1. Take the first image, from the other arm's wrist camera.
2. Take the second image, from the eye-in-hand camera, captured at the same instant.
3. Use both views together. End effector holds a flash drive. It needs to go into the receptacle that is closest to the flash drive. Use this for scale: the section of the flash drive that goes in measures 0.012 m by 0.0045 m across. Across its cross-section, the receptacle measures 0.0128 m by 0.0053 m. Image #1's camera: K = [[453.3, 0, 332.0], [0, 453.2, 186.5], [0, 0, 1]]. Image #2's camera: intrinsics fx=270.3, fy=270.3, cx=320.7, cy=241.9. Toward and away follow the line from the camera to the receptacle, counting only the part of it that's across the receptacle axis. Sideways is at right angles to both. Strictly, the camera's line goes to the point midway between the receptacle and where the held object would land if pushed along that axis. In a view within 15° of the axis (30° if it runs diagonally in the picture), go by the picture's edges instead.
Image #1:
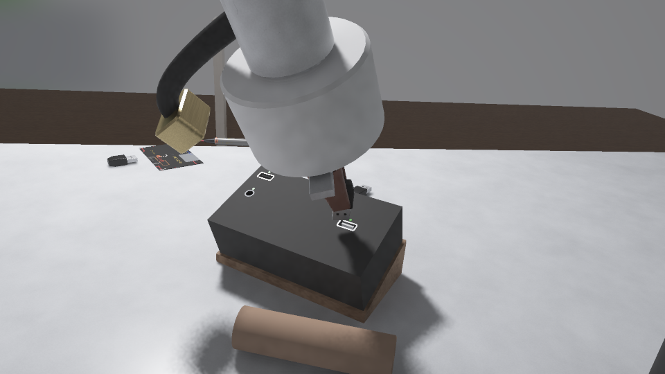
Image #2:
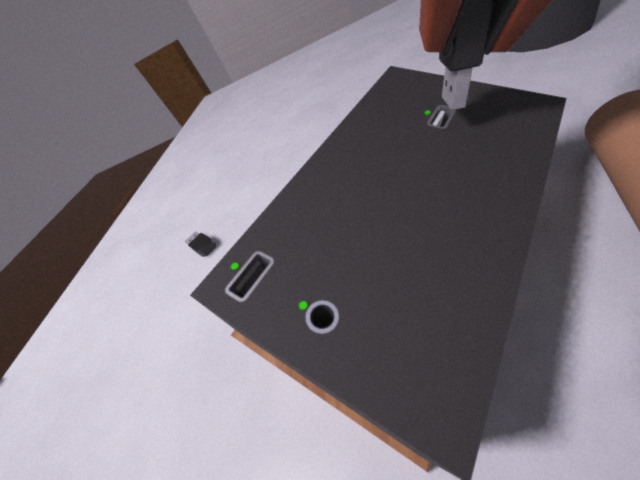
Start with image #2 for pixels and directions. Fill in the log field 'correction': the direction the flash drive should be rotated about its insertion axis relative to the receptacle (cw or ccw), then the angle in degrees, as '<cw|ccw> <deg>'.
cw 31
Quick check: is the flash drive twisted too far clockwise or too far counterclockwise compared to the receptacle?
counterclockwise
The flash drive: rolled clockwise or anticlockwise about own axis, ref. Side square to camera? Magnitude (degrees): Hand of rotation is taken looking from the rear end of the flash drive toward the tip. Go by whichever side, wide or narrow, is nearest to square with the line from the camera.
anticlockwise, 19°
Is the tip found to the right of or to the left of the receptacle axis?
right
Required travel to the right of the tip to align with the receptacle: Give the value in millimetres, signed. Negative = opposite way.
-2.2
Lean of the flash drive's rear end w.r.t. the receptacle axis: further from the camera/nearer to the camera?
further
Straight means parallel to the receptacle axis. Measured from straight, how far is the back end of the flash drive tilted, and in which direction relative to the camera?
7°, away from the camera
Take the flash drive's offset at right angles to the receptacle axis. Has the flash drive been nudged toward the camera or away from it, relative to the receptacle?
Toward it
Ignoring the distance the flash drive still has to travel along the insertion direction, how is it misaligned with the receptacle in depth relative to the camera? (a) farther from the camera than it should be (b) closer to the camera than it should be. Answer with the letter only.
b
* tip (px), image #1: x=340, y=218
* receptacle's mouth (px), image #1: x=347, y=225
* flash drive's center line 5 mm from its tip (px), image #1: x=341, y=213
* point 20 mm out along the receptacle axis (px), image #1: x=344, y=205
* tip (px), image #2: x=453, y=102
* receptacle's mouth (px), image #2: x=441, y=116
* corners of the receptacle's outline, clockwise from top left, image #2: x=440, y=106, x=454, y=109, x=443, y=127, x=429, y=124
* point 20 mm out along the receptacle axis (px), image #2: x=459, y=58
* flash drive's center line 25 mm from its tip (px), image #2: x=466, y=10
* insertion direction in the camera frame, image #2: [0.09, 0.54, 0.84]
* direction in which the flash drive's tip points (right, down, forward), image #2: [0.19, 0.67, 0.72]
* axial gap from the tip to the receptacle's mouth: 7.9 mm
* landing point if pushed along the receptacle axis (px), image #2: x=446, y=122
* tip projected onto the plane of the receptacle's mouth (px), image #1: x=341, y=226
